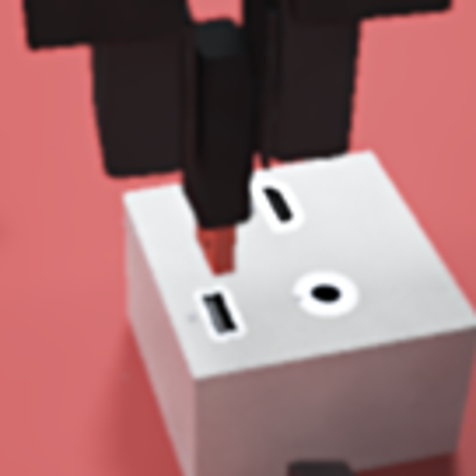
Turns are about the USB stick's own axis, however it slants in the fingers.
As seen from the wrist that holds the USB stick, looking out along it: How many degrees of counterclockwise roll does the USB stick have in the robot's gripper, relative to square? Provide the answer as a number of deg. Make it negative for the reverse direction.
+8
